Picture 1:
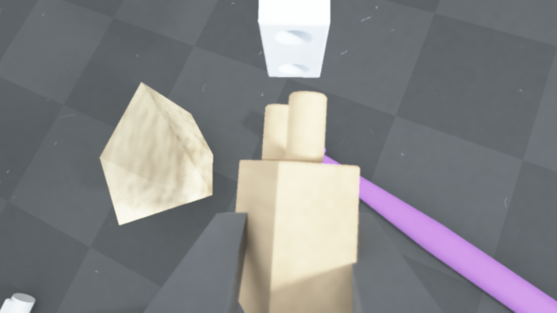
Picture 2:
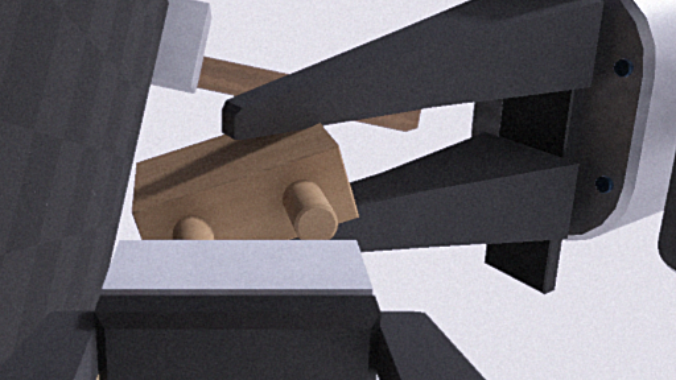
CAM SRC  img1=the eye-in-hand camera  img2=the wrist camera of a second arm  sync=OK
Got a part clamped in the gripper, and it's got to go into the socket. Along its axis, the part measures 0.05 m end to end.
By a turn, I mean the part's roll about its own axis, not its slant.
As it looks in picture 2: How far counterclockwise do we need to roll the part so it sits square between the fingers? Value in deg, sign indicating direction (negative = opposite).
-17

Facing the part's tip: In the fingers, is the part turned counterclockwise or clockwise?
Counterclockwise

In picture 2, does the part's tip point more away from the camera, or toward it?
Toward

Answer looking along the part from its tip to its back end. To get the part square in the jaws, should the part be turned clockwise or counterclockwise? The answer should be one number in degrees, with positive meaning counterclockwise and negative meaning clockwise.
-17

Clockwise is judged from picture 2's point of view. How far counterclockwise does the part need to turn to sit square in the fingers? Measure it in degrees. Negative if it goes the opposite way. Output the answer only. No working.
-17
